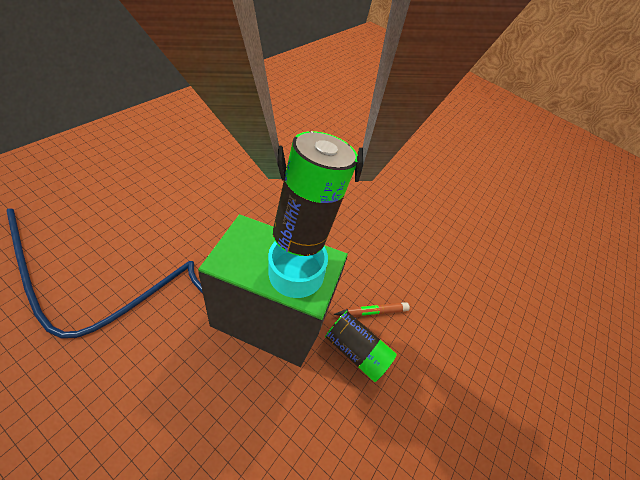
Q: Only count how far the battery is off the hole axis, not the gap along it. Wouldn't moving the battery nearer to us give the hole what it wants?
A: Yes
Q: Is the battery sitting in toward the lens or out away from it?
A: out
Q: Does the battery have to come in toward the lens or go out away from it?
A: in
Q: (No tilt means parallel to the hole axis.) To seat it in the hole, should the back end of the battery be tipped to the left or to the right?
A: left
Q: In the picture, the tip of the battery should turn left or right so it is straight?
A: right
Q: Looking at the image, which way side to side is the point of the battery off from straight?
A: Left
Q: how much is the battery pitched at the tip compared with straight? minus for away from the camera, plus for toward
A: +7°
